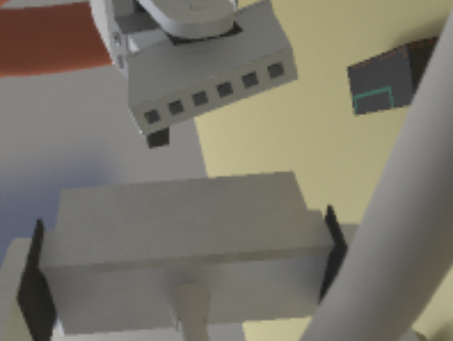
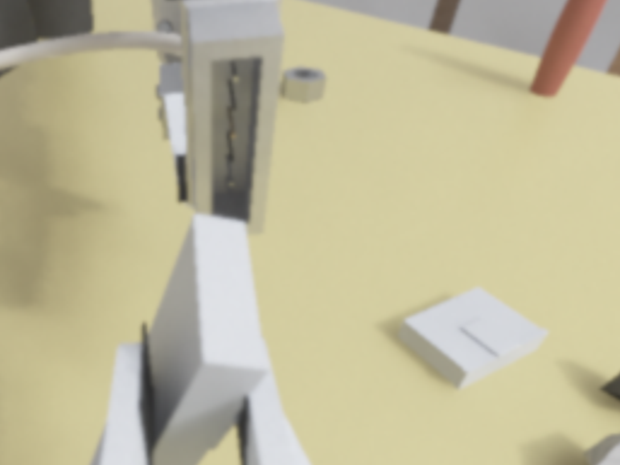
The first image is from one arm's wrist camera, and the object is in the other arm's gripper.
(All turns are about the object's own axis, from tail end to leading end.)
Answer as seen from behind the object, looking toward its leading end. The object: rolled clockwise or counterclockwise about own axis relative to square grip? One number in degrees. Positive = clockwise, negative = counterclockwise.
18
